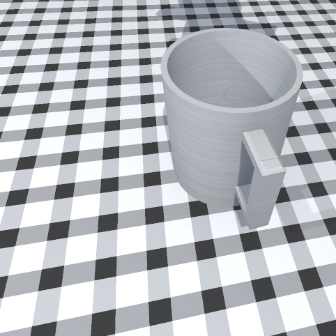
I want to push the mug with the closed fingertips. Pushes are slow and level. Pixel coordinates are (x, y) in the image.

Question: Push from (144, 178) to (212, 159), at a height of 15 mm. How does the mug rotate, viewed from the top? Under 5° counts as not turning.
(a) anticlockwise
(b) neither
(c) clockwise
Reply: b
